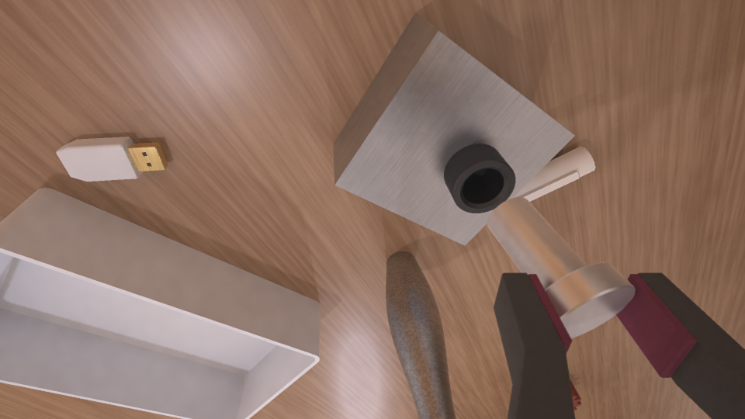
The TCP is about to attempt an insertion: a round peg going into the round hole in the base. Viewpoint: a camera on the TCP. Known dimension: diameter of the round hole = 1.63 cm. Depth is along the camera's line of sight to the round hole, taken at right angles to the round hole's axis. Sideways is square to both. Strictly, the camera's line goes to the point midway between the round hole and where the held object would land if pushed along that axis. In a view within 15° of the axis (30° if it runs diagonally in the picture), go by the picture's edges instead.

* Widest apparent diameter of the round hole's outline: 44 px
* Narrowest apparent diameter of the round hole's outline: 32 px

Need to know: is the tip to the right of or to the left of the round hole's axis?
Right

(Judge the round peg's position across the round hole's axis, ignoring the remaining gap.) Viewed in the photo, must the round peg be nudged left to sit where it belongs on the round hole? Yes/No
Yes
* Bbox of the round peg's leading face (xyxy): [487, 197, 529, 230]
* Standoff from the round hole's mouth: 17 mm

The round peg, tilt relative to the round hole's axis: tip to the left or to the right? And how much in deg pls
Left, 5°
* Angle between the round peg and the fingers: 21°

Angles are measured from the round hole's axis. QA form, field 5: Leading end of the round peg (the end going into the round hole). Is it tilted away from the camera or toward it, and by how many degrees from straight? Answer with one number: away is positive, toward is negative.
-12°
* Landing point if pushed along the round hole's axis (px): (489,187)
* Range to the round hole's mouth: 14.2 cm
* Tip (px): (508,214)
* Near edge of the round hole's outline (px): (475,174)
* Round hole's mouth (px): (484,188)
